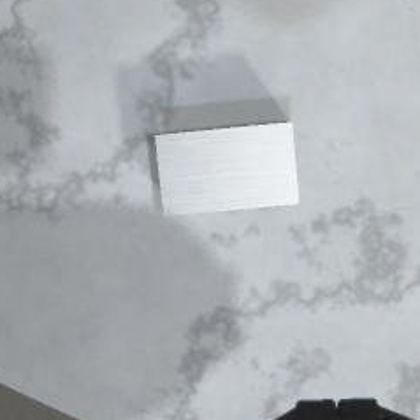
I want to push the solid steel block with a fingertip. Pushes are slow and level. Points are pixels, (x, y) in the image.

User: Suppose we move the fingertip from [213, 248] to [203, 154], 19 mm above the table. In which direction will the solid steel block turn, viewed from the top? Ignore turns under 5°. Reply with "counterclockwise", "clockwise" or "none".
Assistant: clockwise
